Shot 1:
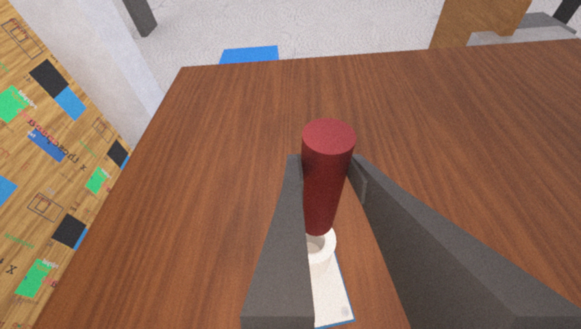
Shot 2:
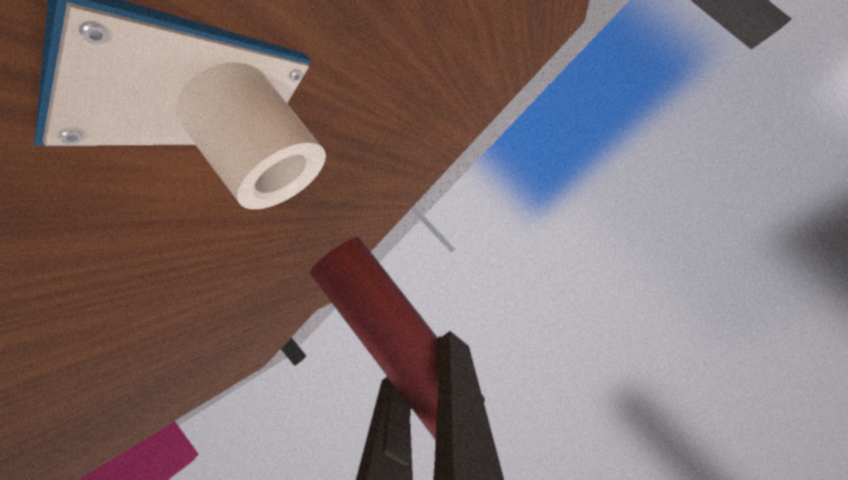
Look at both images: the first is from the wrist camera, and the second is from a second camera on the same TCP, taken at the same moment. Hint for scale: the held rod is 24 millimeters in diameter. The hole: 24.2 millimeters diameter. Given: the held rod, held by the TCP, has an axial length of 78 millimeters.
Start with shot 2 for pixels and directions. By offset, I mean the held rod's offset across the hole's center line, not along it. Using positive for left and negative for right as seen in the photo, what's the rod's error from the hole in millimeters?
+3 mm

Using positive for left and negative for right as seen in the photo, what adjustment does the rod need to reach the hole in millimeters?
-3 mm

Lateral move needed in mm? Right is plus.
3 mm

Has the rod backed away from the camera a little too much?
No

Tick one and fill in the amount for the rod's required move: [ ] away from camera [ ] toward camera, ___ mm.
Away from camera, 4 mm
